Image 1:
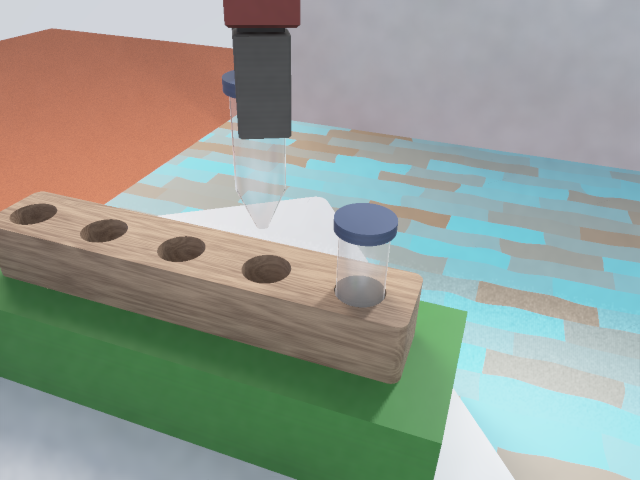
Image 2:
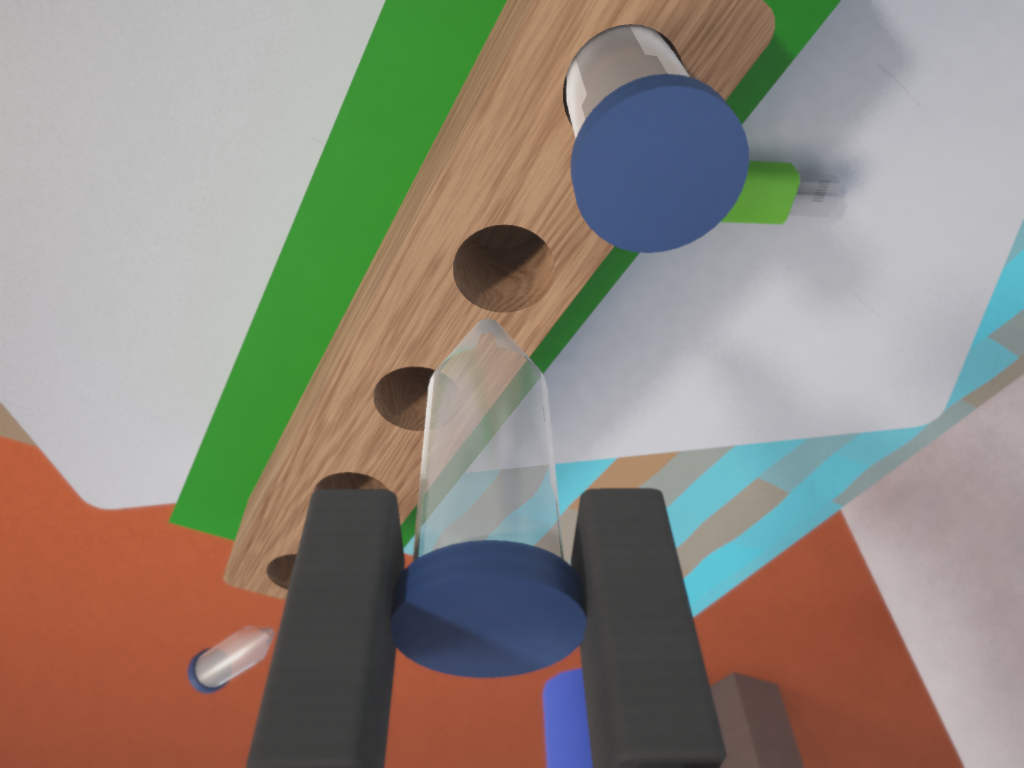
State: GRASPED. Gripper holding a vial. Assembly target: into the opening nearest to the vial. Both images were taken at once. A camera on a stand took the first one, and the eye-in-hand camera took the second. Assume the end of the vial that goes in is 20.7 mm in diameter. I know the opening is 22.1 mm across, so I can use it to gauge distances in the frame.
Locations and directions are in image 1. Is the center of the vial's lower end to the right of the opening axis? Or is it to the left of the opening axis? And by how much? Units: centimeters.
Left, 0.1 cm
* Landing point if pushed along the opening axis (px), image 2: (487, 273)
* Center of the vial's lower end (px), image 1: (262, 226)
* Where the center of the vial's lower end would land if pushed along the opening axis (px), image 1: (264, 264)
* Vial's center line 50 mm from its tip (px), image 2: (488, 543)
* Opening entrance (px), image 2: (504, 270)
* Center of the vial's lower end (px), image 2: (487, 329)
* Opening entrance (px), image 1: (266, 268)
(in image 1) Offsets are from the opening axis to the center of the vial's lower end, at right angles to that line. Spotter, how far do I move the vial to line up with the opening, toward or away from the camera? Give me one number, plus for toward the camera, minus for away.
+3 mm
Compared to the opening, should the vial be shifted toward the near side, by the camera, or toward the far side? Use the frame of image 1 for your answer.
Toward the near side, 3 mm.
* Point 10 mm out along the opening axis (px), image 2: (505, 297)
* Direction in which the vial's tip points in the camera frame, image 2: [-0.03, -0.66, 0.75]
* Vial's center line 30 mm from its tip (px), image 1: (259, 161)
